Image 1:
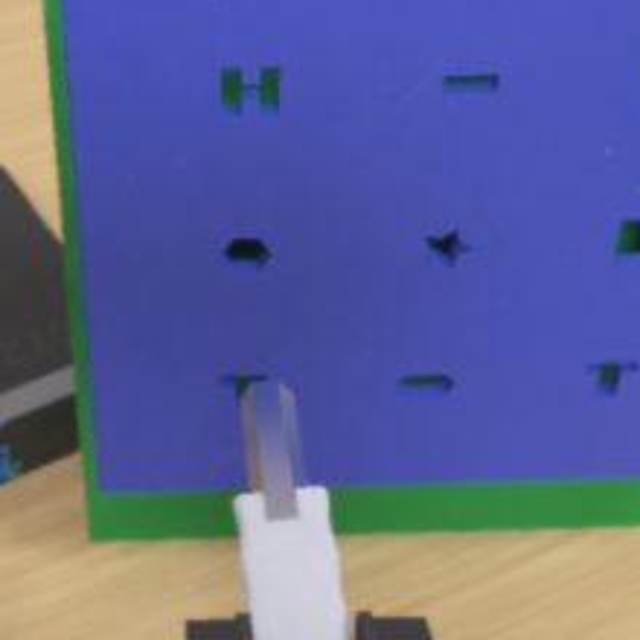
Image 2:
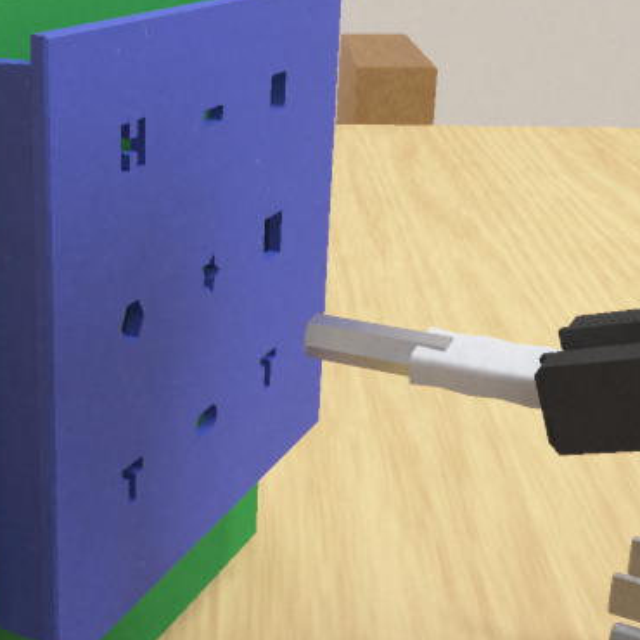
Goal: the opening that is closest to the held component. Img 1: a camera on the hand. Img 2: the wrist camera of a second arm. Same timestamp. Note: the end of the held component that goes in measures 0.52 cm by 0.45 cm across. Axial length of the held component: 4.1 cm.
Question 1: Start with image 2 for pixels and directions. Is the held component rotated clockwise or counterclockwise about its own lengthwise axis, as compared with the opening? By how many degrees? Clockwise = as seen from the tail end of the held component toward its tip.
8° counterclockwise
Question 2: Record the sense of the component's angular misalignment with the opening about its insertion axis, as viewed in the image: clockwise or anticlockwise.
anticlockwise
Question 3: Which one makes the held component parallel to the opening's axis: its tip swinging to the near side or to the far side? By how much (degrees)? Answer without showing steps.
0°
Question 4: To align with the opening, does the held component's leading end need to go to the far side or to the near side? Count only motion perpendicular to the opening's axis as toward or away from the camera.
Far side
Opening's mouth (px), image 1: [246, 255]
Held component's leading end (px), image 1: [266, 395]
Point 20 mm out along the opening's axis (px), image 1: [263, 386]
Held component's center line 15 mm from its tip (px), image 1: [284, 526]
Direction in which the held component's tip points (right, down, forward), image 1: [0.00, -0.58, 0.82]
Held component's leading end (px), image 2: [310, 334]
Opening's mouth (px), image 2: [132, 321]
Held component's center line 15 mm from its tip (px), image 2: [441, 359]
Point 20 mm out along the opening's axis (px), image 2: [281, 349]
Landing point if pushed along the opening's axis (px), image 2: [132, 302]
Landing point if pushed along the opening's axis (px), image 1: [244, 238]
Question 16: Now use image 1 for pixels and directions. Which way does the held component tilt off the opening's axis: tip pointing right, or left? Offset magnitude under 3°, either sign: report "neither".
neither
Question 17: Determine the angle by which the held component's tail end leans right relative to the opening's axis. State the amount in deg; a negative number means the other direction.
0
